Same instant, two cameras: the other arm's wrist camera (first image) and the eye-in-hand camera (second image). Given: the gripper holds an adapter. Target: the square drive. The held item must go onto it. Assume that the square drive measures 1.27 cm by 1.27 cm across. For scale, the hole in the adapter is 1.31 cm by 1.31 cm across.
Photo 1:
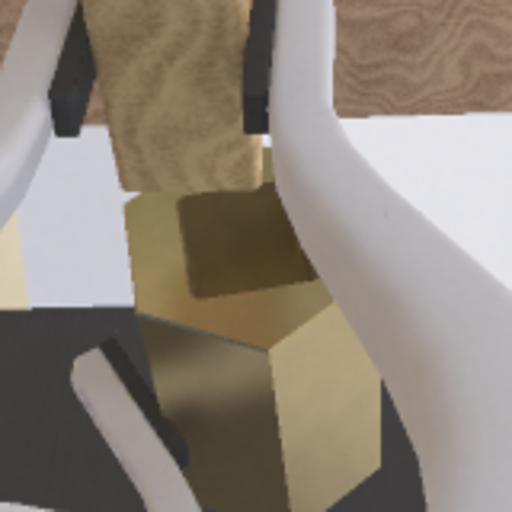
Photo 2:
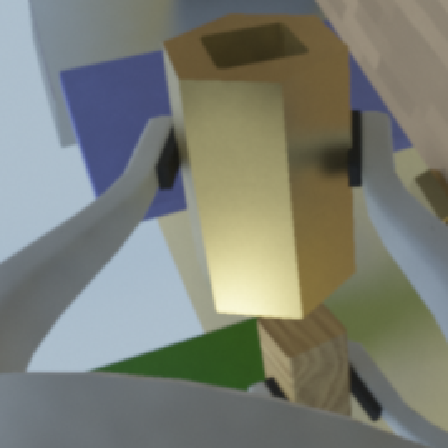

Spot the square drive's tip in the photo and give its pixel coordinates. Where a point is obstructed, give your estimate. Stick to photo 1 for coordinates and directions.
(193, 137)
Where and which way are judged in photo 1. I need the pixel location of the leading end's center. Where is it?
(247, 237)
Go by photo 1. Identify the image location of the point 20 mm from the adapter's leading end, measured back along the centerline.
(261, 345)
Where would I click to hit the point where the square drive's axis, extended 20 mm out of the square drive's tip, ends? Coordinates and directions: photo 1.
(213, 266)
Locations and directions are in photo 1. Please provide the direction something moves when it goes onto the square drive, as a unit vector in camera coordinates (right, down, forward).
[0.04, -0.68, -0.73]
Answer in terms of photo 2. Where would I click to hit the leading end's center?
(275, 268)
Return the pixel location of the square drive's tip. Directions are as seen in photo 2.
(301, 324)
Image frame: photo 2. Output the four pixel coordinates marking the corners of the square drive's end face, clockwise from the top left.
(255, 317), (312, 292), (349, 331), (288, 359)
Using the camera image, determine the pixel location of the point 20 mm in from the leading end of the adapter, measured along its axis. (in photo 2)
(263, 168)
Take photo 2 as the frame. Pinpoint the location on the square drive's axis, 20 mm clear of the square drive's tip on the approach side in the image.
(292, 239)
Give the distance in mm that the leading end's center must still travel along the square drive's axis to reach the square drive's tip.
15.4 mm
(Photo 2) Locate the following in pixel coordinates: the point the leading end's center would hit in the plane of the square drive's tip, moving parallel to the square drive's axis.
(283, 331)
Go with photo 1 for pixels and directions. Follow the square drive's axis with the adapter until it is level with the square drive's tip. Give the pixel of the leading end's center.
(234, 135)
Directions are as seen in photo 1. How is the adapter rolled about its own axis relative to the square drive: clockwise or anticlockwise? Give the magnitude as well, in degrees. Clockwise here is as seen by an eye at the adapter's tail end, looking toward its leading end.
10.5° clockwise
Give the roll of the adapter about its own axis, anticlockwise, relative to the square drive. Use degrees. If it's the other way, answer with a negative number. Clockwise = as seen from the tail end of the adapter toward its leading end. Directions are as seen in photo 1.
-10.5
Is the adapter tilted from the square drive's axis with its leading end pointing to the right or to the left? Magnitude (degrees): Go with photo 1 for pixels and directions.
0.1° left
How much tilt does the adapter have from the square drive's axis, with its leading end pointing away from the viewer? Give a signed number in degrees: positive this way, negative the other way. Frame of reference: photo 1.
-0.3
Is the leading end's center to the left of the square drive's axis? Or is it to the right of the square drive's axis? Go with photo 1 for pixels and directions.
Right
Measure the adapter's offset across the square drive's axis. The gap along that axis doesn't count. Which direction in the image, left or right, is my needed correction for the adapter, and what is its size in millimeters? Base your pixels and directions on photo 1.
Left, 3.8 mm
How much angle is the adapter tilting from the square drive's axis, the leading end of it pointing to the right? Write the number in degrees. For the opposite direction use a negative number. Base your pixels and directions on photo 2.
0.2
